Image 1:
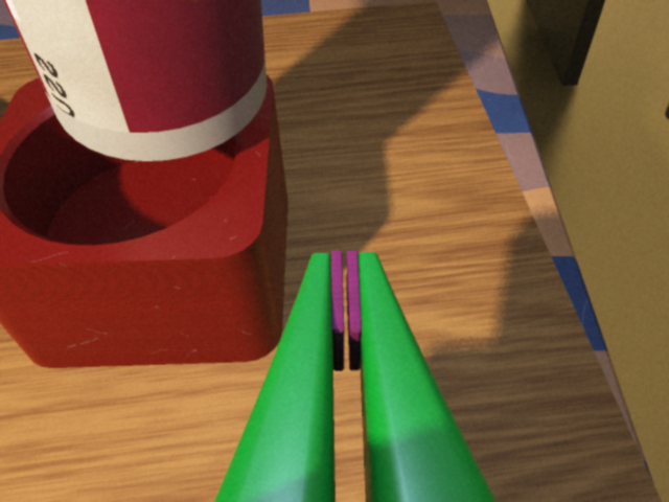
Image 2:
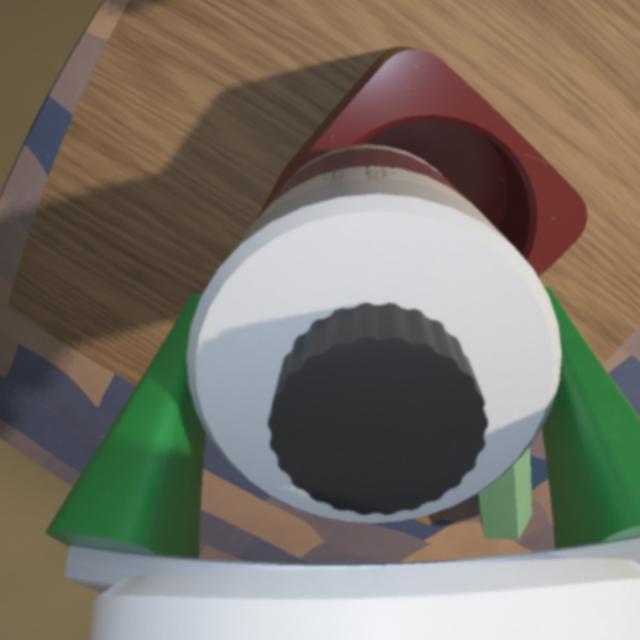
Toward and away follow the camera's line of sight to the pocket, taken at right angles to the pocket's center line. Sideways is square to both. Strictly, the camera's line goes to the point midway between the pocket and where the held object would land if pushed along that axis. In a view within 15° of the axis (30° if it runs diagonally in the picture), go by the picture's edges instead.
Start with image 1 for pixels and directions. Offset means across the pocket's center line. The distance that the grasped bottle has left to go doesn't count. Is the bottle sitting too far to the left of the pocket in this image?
No
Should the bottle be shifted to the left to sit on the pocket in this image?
Yes
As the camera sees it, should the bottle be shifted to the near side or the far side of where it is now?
the near side
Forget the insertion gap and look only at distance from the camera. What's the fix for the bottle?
Move it toward the camera.
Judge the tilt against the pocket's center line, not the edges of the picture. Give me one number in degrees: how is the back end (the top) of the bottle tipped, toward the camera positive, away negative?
+6°
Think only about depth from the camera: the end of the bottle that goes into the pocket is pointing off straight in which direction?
Away from the camera
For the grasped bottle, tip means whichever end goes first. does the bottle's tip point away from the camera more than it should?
yes
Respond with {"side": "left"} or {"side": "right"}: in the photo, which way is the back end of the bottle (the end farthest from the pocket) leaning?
{"side": "right"}
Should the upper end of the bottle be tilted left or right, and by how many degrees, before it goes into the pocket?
Left, 2 degrees
